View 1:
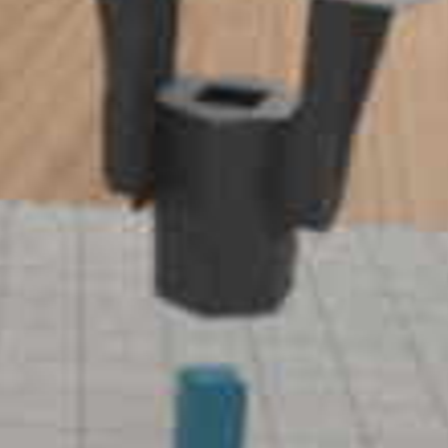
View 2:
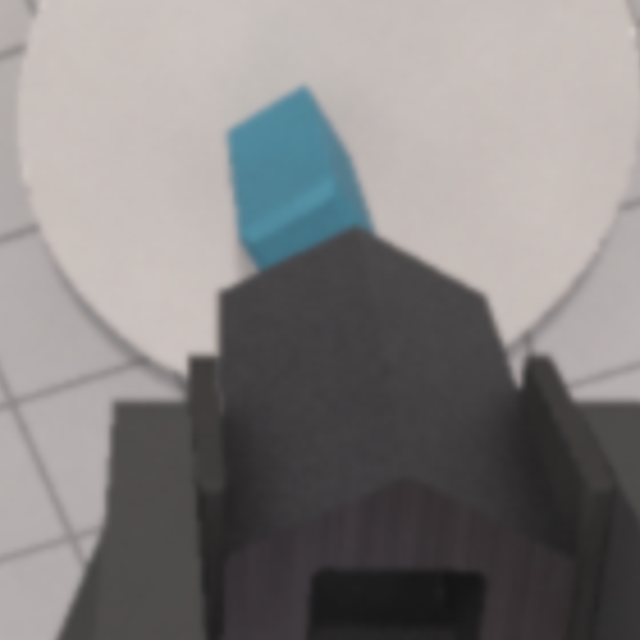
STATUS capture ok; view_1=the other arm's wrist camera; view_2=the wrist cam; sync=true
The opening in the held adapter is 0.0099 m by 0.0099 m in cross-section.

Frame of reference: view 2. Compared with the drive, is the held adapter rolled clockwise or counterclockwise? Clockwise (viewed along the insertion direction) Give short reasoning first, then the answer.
Across its leading end, its midline runs from (215, 355) to (478, 359)
Matched to the drive, that would run from (234, 414) to (464, 297)
So it's rolled about 32° clockwise
Answer: Clockwise
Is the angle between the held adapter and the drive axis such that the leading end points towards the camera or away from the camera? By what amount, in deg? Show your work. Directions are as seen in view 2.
Leading end at (346, 357)
30 mm back along its center line: (391, 627)
If it were straight, that would be at (401, 587)
The difference has a component of 39.0 px away from the camera
At about 14.51 px/mm, that's 39.0 / 14.51 = 2.7 mm
Its back end leans asin(2.7 / 30) = 5° that way, so its leading end points towards the camera
Answer: Towards, 5°
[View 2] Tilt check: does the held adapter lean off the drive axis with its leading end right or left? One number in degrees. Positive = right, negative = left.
2
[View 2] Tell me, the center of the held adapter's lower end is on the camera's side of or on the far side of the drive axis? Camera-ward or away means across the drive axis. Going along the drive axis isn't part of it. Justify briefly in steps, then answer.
View 2: leading end at (346, 357), drive at (313, 255)
View 1: leading end at (224, 292), drive at (213, 373)
Let g be the gap along the axis, d the offset away from view 2's camera, and s the offset to the right in view 2
s ≈ 0.7 mm
In view 2 it looks 8.0 mm out along the axis: 0.39 g + 0.92 d - 0.01 s = 8.0
In view 1 it looks 12.5 mm out along the axis: 0.93 g - 0.36 d = 12.5
Solving: g = 14.4 mm, d = 2.6 mm
Answer: Far side
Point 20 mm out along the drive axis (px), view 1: (222, 251)
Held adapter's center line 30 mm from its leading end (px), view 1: (231, 101)
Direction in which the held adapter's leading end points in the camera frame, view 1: [-0.07, 0.84, 0.54]
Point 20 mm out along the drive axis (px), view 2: (337, 362)
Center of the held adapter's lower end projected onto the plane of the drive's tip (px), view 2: (328, 281)
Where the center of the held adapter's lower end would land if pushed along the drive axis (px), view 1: (217, 379)
